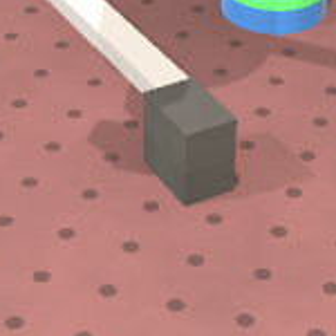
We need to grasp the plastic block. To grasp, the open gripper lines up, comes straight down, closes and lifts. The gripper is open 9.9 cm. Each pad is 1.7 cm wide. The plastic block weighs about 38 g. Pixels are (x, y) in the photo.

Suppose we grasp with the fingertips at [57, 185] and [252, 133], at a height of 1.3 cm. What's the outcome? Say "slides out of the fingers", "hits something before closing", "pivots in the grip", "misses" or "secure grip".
secure grip
